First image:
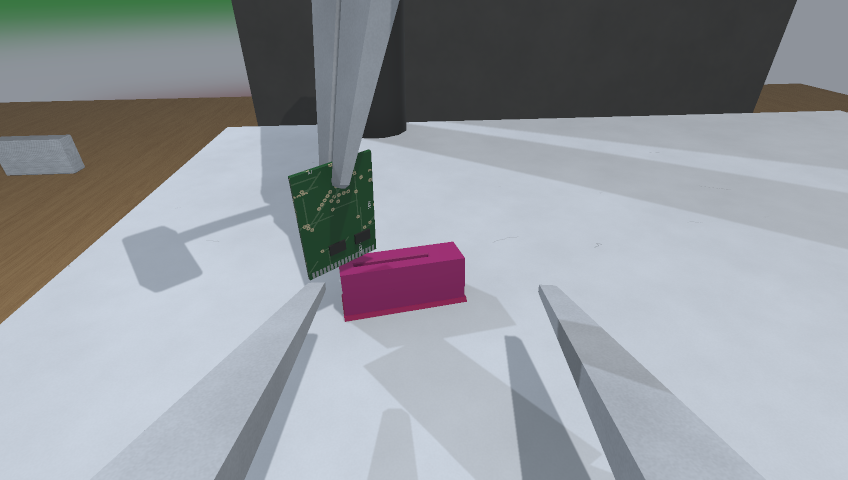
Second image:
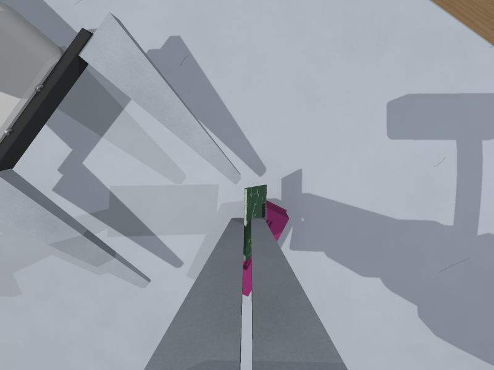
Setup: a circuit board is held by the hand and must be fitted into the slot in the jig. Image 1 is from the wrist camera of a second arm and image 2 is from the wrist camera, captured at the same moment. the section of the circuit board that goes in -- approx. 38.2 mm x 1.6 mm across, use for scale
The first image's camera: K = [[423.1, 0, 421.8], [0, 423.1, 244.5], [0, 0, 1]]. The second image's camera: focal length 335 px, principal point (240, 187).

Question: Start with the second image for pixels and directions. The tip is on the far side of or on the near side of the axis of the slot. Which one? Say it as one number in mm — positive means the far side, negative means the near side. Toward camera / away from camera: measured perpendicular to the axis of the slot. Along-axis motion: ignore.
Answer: -24
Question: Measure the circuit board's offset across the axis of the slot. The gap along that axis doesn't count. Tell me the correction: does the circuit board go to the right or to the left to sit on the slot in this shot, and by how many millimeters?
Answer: To the left, 9 millimeters
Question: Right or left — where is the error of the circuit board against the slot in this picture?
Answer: Right
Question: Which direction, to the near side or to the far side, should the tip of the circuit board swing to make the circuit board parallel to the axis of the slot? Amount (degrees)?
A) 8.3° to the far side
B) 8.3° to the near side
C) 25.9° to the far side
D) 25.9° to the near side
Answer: B
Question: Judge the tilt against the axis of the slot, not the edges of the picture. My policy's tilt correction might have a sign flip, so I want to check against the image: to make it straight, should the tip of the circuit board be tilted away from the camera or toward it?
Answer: The tip should be tilted toward the camera.
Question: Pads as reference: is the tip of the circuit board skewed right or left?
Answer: right
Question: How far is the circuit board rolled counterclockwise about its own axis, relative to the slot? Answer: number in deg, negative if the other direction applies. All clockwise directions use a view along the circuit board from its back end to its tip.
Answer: 25.7
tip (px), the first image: (343, 263)
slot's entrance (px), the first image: (391, 259)
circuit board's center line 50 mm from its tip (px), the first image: (333, 177)
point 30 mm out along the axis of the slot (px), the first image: (387, 207)
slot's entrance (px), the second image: (256, 245)
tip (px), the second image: (265, 212)
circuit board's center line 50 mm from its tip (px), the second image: (248, 222)
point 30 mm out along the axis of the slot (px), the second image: (258, 261)
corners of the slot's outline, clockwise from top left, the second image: (267, 220), (271, 222), (246, 270), (242, 268)
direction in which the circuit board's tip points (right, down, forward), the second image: [0.25, -0.04, 0.97]
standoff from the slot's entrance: 5 mm
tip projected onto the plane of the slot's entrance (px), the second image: (264, 210)
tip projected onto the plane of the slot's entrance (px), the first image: (345, 272)
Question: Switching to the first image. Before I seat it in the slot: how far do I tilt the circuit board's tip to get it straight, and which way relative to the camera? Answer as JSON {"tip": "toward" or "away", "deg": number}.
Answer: {"tip": "toward", "deg": 14.8}
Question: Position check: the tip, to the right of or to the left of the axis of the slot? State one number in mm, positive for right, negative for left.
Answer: -25
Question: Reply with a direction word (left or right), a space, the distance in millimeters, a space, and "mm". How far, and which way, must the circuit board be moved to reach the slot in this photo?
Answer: right 25 mm
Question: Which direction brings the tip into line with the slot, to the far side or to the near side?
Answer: far side
